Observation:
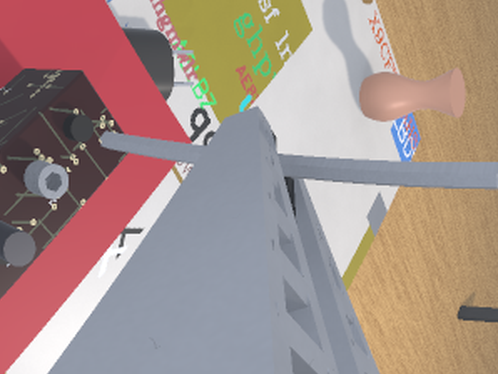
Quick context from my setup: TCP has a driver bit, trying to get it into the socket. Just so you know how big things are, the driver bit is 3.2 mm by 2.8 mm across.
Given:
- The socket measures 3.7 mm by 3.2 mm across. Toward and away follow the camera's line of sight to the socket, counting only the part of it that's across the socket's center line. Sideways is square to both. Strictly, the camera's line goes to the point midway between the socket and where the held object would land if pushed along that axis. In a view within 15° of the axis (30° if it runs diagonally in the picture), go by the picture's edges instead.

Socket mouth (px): [53, 181]
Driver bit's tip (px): [106, 139]
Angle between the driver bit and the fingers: 60.0°
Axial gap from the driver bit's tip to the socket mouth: 5.8 mm
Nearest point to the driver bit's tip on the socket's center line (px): [72, 187]
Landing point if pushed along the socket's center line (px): [86, 136]
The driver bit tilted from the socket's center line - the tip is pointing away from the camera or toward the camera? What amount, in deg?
0.7° toward
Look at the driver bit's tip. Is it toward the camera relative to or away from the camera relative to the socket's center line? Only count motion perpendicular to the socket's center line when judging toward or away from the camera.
Away
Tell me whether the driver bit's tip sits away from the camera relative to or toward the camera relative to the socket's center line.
Away
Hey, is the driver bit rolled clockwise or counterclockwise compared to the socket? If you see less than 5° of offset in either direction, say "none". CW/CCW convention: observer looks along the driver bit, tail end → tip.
none
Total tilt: 1.4°
